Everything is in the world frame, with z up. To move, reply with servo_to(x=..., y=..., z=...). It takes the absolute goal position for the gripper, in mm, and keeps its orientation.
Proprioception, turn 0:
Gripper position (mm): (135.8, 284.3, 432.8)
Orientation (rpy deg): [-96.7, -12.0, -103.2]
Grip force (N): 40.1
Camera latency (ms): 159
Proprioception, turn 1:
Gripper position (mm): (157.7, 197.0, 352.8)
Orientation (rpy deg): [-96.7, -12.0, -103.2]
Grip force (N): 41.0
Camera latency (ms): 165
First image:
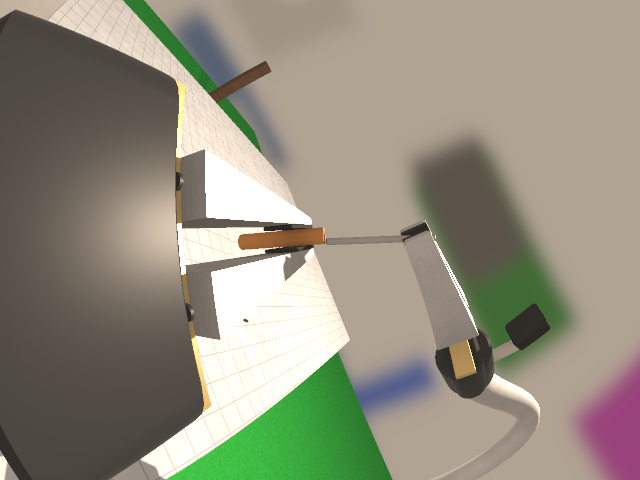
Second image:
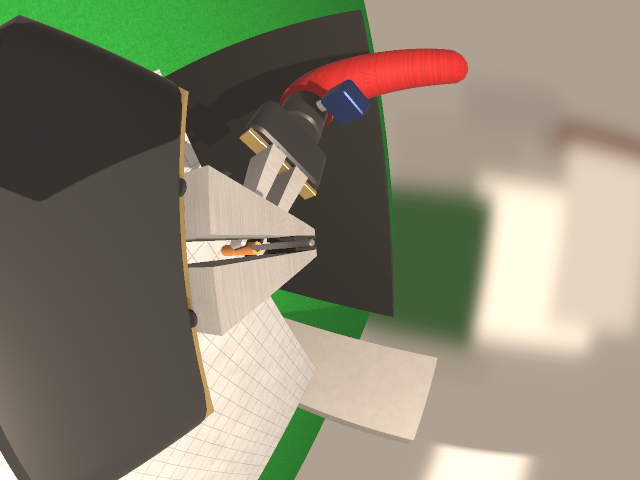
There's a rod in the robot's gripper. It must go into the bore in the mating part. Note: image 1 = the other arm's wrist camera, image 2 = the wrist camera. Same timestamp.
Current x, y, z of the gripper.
(157.7, 197.0, 352.8)
